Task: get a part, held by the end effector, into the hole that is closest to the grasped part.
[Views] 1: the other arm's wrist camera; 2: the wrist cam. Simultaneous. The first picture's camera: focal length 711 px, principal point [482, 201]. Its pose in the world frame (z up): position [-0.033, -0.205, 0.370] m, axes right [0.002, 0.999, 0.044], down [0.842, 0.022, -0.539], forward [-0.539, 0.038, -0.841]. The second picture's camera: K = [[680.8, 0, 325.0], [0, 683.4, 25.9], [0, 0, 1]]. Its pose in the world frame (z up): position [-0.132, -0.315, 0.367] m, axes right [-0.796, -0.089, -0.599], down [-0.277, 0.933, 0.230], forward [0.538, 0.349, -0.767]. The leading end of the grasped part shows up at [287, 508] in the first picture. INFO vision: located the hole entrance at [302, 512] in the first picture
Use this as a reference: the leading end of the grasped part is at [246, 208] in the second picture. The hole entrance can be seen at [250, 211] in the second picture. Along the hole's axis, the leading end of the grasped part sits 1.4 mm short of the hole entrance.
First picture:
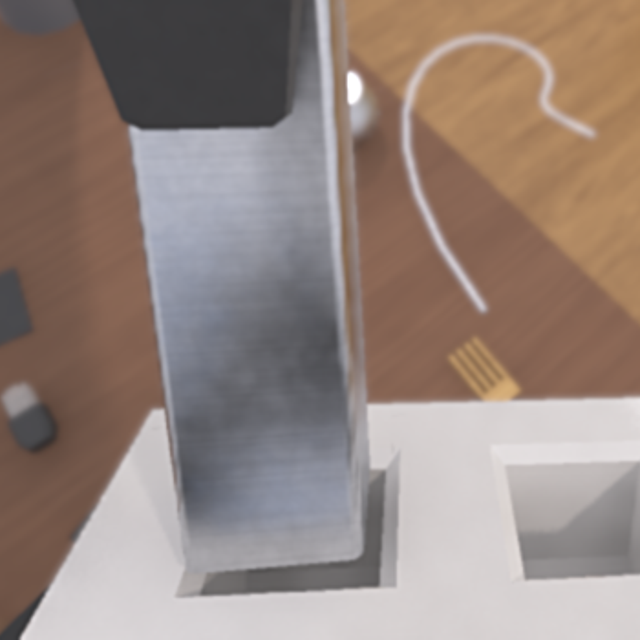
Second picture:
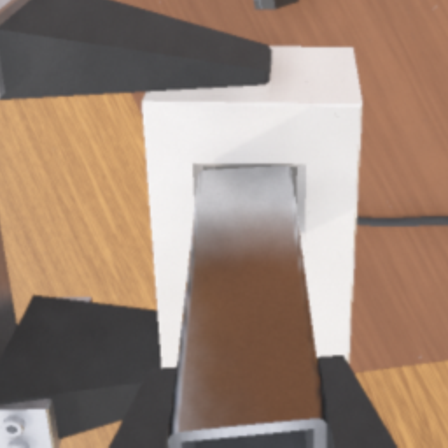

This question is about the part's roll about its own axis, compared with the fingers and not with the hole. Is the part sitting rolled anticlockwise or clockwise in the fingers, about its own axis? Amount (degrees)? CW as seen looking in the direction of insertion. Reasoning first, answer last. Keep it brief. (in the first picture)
Across its leading end, its midline runs from [205, 515] to [367, 502]
Square in the fingers, that would run from [205, 514] to [367, 503]
So it's rolled about 1° anticlockwise
So: 1° anticlockwise
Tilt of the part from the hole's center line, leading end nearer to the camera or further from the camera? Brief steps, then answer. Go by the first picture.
If it were straight, the part would be seen about 49° from end-on
It's seen about 54° from end-on
Its back end leans 54 - 49 = 5° further from the camera, so its leading end points nearer to the camera
So: Nearer
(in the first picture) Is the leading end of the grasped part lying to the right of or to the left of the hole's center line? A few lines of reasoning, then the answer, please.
Leading end at [287, 508], hole at [302, 512]
Gap along the axis ≈ 1.4 mm
Pushed straight in, it lands at [287, 517]
Its miss has a component of 15.2 px to the left
Scale that way ≈ 8.22 px/mm
Offset = 15.2 / 8.22 = 1.8 mm
So: Left
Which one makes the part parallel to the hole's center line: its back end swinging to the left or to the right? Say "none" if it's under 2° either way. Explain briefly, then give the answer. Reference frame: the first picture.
Leading end at [287, 508]
30 mm back along its center line: [267, 284]
If it were straight, that would be at [273, 293]
The difference has a component of 5.2 px to the left
At about 9.14 px/mm, that's 5.2 / 9.14 = 0.6 mm
Its back end leans asin(0.6 / 30) = 1° that way, so its leading end points to the right
So: none
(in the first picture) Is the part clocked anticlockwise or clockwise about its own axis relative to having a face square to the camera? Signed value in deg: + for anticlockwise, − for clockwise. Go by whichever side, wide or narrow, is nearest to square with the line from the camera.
-12
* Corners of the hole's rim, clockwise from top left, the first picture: [239, 461], [386, 457], [379, 574], [197, 582]
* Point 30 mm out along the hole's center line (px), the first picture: [290, 301]
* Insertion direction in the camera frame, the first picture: [-0.04, 0.95, 0.32]
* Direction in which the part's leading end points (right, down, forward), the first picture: [0.01, 0.97, 0.24]
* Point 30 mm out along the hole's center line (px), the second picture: [237, 313]
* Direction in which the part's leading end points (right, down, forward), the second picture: [-0.12, -0.32, 0.94]
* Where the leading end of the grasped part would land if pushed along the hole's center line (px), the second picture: [246, 204]
